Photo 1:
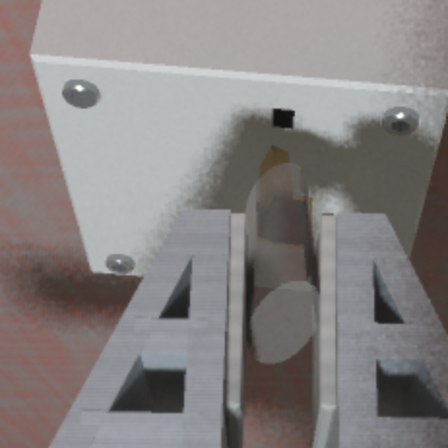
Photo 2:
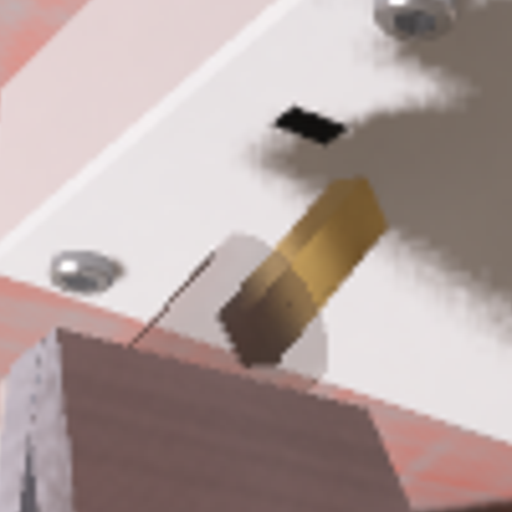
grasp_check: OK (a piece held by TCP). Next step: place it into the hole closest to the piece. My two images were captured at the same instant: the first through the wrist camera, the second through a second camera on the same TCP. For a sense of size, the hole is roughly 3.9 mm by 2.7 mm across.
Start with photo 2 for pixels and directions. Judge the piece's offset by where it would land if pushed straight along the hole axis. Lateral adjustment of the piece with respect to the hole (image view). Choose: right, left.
Left
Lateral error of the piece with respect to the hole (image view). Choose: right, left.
Right
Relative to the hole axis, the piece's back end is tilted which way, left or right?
left
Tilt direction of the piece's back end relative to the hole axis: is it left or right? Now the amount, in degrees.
24° left
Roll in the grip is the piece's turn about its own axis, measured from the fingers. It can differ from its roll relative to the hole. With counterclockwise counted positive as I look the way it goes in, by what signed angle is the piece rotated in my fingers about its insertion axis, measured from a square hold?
-25°
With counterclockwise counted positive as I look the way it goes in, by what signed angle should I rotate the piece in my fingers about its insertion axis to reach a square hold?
25°
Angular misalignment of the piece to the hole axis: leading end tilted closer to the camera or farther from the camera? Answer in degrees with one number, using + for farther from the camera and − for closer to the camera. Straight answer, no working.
23
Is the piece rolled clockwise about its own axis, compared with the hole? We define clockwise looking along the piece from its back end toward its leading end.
yes
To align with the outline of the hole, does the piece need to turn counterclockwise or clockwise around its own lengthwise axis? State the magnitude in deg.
24° counterclockwise
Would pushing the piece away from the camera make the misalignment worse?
Yes
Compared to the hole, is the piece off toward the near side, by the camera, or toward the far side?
Toward the far side, 2.9 mm.
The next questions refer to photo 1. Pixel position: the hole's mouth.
(283, 118)
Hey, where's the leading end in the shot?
(273, 159)
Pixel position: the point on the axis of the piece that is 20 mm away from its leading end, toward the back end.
(278, 236)
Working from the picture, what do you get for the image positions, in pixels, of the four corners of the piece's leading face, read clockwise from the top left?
(271, 144), (288, 151), (275, 175), (258, 167)
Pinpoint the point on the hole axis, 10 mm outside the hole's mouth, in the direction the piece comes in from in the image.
(275, 188)
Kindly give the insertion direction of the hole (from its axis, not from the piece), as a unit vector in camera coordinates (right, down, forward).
[0.09, -0.89, 0.45]
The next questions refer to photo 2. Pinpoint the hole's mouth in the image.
(310, 125)
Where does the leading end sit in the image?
(361, 203)
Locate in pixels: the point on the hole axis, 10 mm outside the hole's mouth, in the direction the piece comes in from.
(296, 278)
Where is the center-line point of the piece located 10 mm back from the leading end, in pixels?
(281, 298)
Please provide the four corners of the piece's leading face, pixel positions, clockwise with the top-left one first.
(333, 179), (366, 174), (389, 226), (356, 231)
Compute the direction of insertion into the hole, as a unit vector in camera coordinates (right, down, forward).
[0.11, -0.93, 0.36]
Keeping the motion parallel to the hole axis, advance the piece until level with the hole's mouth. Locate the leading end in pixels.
(365, 155)
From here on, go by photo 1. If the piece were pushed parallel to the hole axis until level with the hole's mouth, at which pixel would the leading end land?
(276, 138)
